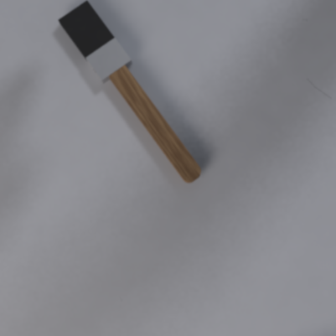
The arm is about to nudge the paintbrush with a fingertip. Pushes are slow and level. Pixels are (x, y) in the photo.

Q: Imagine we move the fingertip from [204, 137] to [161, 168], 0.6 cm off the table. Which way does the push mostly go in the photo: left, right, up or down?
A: left

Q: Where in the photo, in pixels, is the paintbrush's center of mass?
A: [124, 82]

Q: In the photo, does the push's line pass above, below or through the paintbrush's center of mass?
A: Below it

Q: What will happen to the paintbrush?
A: It slides, and turns clockwise by about 15° (seen from above).
